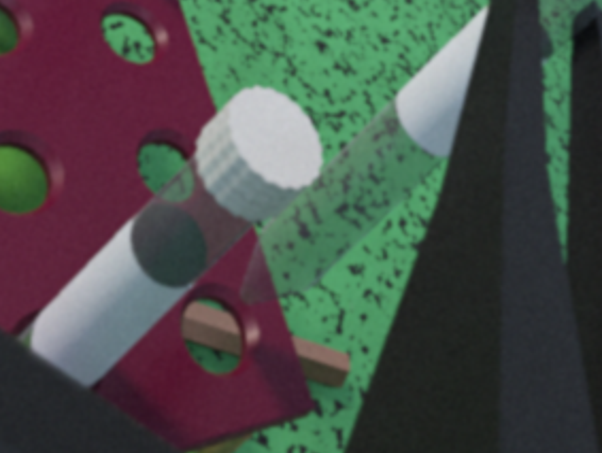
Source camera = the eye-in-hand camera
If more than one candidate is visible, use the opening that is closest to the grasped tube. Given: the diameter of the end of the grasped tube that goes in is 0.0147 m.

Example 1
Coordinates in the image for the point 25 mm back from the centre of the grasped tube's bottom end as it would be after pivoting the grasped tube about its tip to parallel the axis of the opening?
(325, 219)

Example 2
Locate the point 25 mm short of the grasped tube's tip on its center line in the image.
(325, 219)

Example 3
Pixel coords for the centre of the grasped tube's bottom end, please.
(247, 295)

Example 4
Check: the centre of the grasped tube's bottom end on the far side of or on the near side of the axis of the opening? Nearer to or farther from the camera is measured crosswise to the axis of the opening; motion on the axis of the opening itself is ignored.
Far side

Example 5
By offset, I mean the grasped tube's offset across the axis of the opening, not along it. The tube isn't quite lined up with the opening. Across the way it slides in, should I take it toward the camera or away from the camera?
toward

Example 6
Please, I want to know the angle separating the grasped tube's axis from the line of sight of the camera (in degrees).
47

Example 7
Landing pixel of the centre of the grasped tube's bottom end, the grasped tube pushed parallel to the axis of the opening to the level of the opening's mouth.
(223, 319)

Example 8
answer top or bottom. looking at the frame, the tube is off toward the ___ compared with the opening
top

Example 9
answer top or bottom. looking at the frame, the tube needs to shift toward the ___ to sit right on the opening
bottom

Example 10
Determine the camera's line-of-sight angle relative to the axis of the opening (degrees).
46
